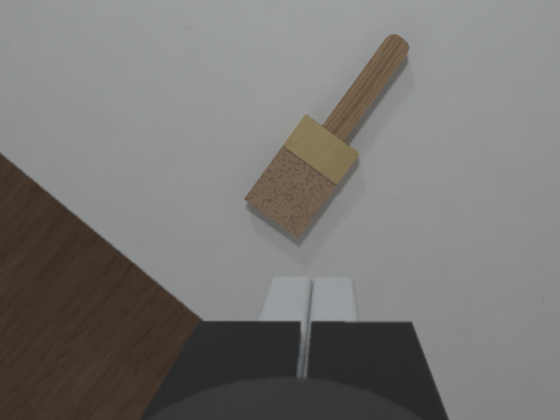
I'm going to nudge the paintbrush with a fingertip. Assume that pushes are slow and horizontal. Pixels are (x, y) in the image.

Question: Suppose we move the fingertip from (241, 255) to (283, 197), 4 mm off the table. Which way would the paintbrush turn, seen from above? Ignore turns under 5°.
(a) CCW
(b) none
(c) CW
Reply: b
